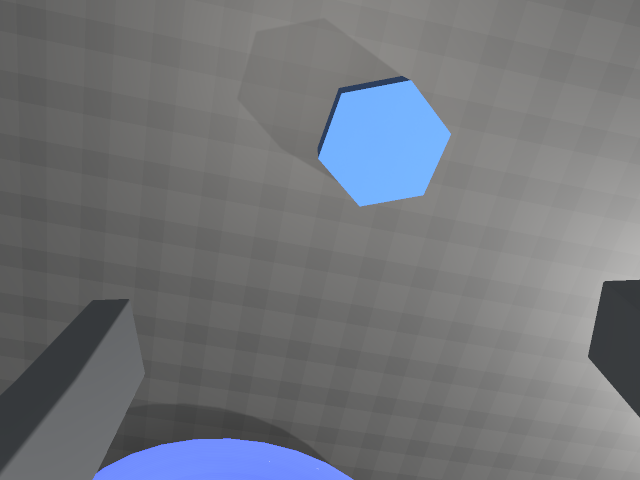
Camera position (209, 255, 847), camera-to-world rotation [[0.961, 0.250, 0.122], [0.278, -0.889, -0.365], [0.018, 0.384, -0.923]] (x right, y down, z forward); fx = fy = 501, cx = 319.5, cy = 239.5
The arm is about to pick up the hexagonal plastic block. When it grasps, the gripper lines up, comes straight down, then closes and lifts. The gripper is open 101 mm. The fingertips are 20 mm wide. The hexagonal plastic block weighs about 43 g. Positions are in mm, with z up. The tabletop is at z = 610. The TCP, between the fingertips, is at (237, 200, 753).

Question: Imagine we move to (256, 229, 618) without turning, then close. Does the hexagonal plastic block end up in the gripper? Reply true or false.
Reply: true

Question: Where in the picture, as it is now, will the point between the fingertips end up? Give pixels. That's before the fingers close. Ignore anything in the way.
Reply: (395, 122)

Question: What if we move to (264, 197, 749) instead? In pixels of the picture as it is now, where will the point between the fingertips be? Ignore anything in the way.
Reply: (469, 356)

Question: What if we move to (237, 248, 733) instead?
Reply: (425, 101)

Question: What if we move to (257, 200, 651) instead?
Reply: (385, 205)

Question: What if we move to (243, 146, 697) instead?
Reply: (318, 371)

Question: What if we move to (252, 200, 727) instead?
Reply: (407, 289)

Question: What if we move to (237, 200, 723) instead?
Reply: (355, 270)

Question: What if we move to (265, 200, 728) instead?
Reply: (455, 303)
